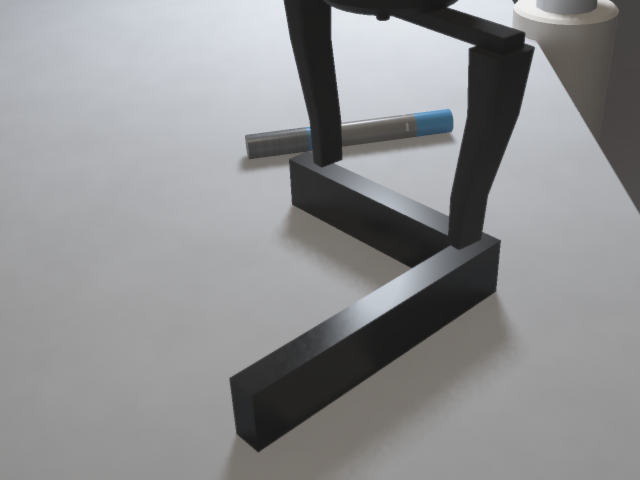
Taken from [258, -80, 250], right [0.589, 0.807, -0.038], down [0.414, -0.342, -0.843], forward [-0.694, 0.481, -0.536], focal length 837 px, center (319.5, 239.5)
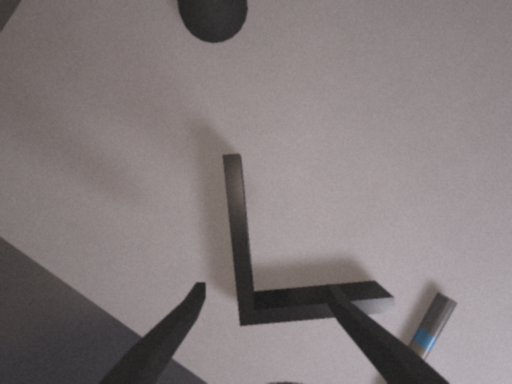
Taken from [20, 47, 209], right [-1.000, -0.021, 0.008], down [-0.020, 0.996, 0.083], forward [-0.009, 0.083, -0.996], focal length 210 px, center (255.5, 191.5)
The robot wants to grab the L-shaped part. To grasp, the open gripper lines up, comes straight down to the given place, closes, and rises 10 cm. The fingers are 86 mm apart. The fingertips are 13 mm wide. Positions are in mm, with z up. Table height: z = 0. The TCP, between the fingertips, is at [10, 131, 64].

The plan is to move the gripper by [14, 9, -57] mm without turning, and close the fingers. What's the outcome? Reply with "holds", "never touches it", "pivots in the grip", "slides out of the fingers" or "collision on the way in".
holds

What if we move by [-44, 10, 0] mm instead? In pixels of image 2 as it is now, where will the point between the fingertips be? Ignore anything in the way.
[325, 305]

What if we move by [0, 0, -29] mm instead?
[264, 272]

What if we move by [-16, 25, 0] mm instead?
[287, 325]

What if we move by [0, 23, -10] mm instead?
[264, 313]

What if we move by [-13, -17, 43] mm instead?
[296, 306]

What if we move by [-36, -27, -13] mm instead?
[312, 249]

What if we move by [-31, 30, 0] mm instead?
[307, 331]
